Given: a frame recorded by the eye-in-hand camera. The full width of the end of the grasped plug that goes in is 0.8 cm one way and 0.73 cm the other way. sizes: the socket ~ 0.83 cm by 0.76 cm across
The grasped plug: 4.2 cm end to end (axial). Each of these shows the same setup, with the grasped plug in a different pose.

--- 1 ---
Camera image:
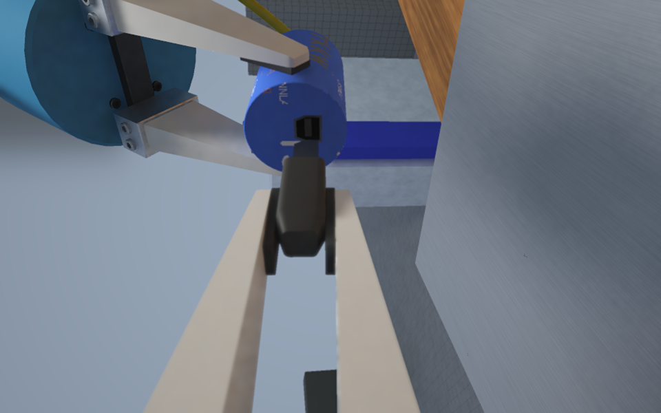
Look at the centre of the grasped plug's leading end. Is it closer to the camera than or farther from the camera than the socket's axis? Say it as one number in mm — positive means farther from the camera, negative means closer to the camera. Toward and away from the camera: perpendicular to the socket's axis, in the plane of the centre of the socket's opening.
-0.1
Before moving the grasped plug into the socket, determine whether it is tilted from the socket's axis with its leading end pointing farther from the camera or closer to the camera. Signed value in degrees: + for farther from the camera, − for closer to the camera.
0
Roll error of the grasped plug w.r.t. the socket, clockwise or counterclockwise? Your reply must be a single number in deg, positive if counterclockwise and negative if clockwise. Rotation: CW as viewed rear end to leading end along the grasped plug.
0
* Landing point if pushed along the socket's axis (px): (308, 128)
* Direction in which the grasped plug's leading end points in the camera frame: [0.00, -0.61, 0.79]

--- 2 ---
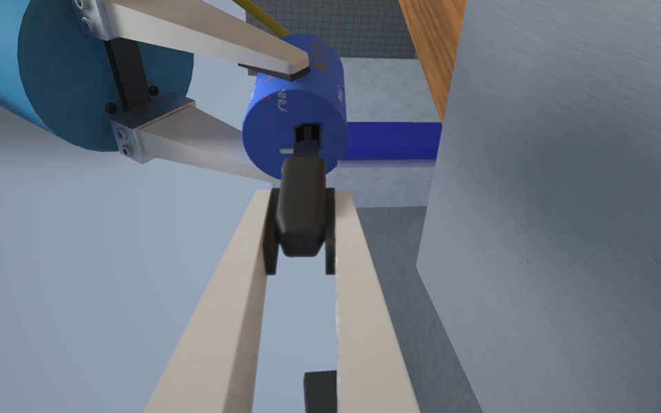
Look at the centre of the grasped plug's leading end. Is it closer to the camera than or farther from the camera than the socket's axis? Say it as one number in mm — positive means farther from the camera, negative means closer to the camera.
0.0
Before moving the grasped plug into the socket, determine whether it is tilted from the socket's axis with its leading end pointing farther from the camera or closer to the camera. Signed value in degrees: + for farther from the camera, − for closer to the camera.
0
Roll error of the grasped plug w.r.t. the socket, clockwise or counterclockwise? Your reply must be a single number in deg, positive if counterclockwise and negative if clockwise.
0
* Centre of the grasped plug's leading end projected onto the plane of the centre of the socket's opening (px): (307, 136)
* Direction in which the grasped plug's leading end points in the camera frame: [0.00, -0.61, 0.79]

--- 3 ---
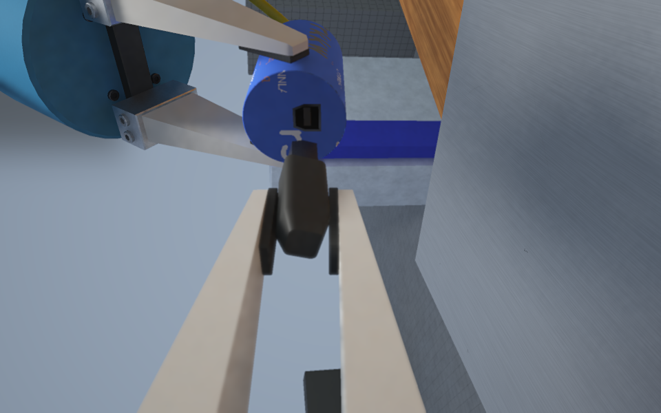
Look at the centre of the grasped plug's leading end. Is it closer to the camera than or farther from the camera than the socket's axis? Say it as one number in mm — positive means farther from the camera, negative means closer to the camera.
3.3
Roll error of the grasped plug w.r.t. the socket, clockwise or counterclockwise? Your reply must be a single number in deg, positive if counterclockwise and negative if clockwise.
-17
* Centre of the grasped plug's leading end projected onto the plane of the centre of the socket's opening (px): (303, 126)
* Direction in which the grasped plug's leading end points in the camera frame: [-0.06, -0.61, 0.79]

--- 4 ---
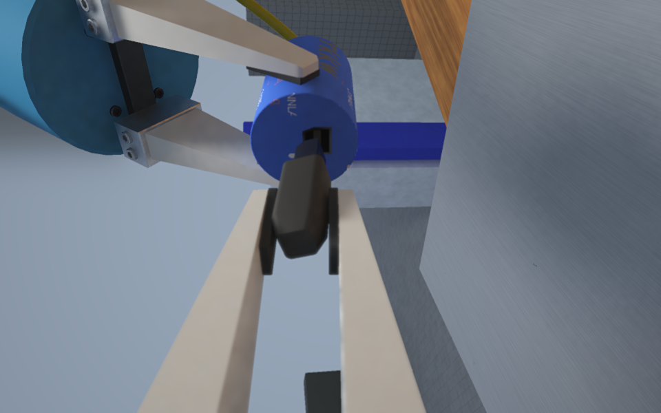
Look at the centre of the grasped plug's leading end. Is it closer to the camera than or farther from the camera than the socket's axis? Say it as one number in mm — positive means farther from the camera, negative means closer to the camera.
0.2
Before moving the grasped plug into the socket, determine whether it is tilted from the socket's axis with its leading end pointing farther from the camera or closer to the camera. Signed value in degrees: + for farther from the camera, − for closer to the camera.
0
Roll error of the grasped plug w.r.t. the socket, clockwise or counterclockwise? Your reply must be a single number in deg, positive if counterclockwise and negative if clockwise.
17
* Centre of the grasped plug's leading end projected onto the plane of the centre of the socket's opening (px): (311, 141)
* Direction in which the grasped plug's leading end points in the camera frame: [0.04, -0.61, 0.79]

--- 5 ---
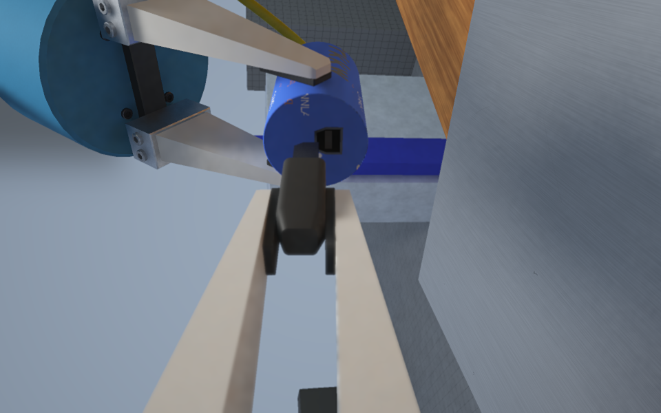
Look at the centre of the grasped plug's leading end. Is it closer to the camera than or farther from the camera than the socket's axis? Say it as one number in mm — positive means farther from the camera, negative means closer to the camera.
-0.5
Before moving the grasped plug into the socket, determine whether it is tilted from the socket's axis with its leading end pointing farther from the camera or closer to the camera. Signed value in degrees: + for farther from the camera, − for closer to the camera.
0
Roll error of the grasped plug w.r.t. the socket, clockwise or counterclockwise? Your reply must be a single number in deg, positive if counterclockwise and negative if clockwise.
1
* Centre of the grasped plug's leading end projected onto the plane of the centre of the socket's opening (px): (307, 138)
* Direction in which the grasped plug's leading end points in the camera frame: [0.00, -0.59, 0.81]

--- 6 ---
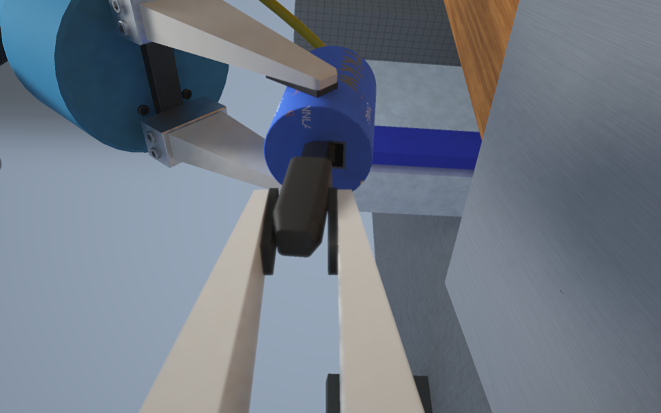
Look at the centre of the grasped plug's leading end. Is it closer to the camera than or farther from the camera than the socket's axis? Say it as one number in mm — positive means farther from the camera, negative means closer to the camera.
-1.0
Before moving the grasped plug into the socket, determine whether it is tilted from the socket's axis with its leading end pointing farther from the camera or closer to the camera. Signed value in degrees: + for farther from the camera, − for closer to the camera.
0
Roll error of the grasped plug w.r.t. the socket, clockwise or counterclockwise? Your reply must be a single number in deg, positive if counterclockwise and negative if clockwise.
1
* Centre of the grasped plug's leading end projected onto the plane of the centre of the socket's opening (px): (317, 149)
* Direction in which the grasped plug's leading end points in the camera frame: [0.11, -0.60, 0.79]

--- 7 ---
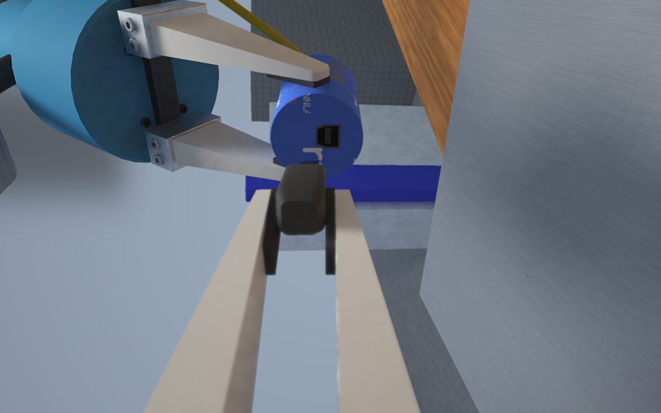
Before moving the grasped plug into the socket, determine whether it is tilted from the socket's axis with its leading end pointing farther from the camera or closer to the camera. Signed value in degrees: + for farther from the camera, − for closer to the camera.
14
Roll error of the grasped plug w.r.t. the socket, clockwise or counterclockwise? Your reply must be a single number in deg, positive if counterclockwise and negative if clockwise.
0
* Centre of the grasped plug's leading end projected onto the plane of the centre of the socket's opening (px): (310, 136)
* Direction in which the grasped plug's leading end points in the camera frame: [0.00, -0.32, 0.95]

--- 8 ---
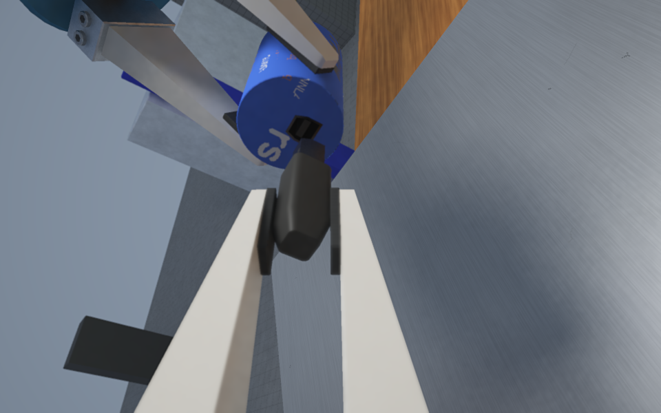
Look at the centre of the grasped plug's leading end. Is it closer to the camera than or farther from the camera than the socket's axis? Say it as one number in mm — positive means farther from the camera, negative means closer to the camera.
0.6
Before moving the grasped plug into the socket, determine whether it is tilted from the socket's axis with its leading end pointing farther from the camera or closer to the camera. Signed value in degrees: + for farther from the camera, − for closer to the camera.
0
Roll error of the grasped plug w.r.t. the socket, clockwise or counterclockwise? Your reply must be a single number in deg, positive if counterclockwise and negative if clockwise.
1
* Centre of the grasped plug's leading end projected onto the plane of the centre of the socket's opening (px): (309, 132)
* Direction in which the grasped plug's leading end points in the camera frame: [0.01, -0.63, 0.77]
